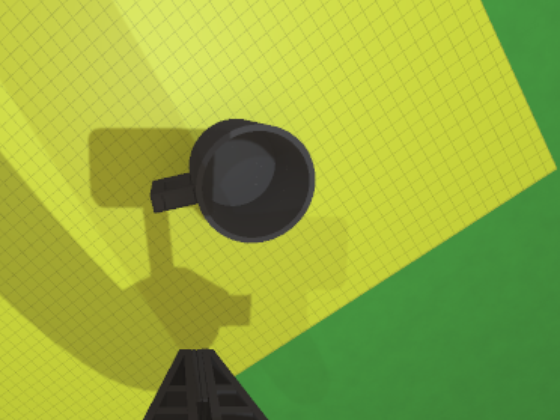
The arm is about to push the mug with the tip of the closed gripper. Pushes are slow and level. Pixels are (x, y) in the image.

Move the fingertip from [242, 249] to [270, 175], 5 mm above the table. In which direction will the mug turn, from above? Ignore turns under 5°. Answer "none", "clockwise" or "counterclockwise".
counterclockwise
